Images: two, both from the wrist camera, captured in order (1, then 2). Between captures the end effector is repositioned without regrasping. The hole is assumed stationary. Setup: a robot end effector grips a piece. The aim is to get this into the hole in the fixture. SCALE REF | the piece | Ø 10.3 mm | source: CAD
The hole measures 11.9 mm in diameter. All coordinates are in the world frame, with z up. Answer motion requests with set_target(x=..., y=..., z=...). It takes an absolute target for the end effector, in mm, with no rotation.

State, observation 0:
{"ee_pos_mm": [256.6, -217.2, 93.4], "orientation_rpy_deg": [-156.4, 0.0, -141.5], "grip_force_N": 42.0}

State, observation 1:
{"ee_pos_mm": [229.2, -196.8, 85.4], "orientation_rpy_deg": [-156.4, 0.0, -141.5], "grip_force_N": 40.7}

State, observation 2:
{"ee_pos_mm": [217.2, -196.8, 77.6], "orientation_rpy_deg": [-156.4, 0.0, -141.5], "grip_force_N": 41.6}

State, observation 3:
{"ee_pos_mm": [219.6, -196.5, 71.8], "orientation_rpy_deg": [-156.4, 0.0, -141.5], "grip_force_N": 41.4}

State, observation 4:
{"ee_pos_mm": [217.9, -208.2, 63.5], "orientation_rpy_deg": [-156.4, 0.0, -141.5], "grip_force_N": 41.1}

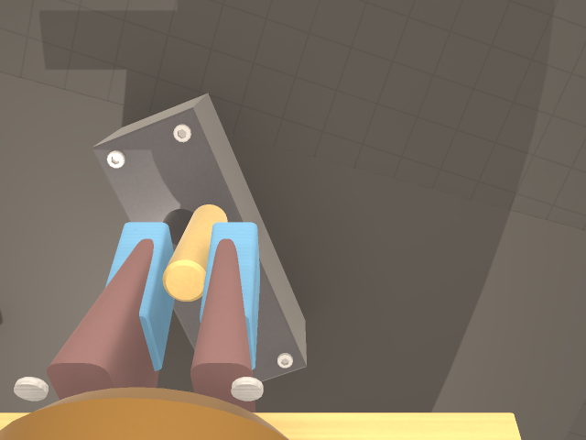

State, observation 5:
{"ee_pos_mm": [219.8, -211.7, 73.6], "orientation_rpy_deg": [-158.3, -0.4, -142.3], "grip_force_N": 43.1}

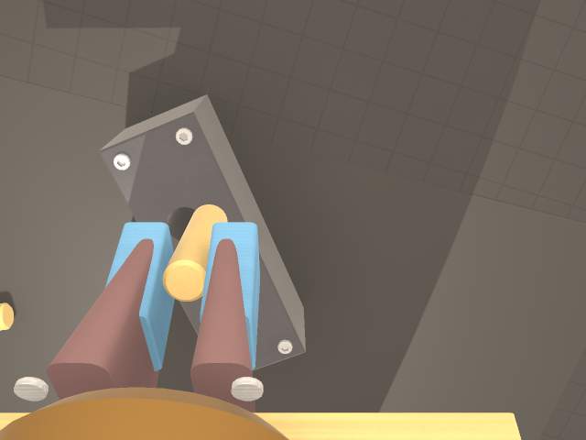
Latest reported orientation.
[-158.3, -0.4, -142.3]

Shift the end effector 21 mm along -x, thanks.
set_target(x=198.8, y=-211.7, z=73.6)
